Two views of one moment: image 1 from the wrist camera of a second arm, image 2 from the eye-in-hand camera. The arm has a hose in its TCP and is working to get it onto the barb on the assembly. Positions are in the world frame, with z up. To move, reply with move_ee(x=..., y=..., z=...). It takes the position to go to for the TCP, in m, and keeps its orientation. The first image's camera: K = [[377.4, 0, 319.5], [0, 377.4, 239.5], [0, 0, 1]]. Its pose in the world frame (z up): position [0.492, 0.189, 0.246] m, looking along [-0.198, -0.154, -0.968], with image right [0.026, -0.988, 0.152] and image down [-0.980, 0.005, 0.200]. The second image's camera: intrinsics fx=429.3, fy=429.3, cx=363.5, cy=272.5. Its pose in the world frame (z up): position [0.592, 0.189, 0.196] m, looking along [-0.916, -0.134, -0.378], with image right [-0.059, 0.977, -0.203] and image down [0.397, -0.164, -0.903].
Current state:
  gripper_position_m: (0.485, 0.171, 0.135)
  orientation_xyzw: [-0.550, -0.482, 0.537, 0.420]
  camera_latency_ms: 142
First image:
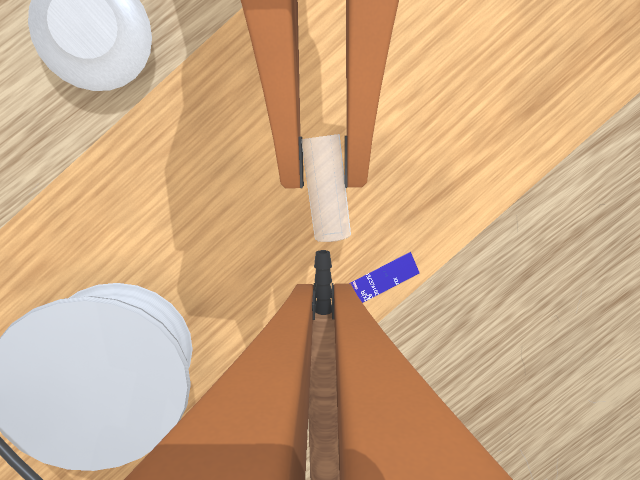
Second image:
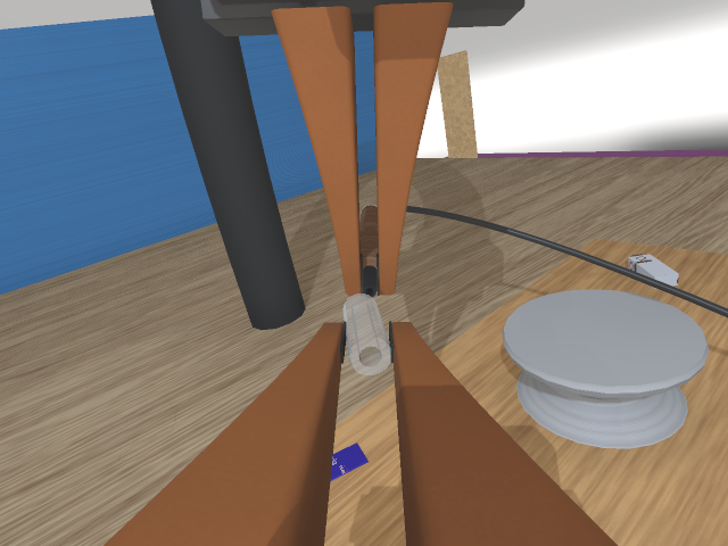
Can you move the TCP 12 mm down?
move_ee(x=0.485, y=0.171, z=0.123)
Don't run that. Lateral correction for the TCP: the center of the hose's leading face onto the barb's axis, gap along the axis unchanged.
move_ee(x=0.485, y=0.175, z=0.139)
